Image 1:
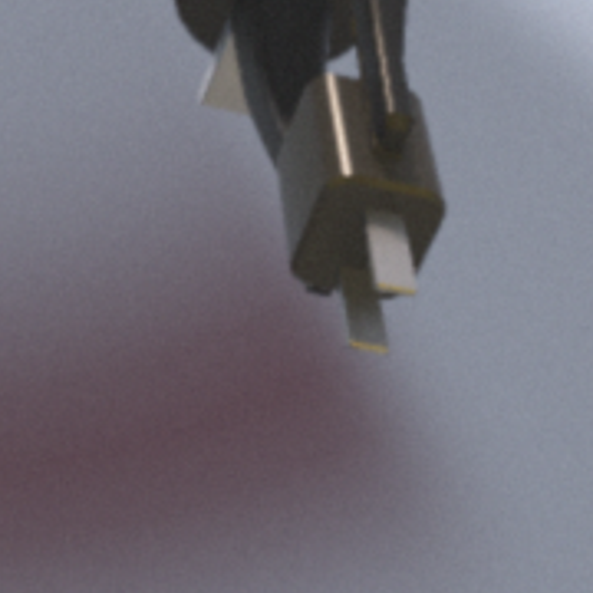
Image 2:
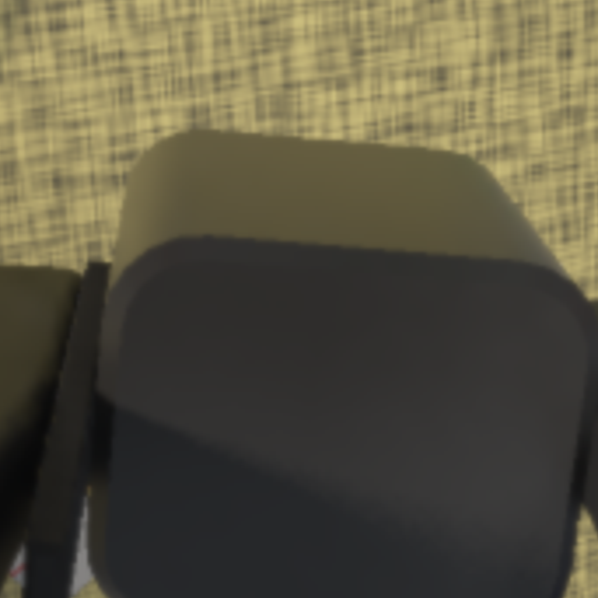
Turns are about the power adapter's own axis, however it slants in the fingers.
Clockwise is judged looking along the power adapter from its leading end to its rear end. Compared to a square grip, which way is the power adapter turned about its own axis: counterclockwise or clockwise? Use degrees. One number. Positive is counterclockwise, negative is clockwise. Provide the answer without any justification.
+1
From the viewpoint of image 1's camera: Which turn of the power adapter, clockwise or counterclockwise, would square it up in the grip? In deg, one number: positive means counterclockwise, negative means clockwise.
-1
